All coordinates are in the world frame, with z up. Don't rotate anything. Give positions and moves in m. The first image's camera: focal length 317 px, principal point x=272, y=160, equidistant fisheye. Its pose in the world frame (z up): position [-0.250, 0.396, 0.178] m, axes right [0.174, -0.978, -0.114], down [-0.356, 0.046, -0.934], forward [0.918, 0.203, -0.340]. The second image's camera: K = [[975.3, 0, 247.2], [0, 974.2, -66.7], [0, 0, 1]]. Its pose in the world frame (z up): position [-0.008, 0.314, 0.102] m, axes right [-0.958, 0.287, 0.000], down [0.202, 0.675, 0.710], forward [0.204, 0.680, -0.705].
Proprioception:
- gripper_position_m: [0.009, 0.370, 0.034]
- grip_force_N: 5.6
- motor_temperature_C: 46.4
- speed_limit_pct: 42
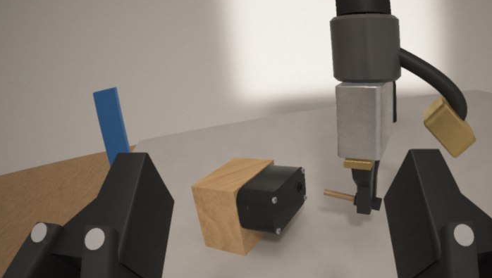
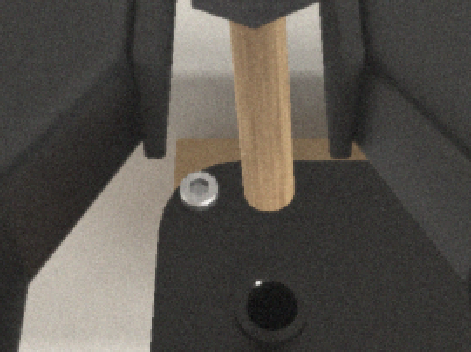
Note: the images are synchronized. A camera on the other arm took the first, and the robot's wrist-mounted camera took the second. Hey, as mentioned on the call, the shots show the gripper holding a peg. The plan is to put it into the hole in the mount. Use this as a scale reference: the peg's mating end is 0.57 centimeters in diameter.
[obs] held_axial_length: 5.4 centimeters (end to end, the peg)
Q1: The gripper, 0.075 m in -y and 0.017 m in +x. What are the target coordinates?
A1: [0.026, 0.295, 0.034]
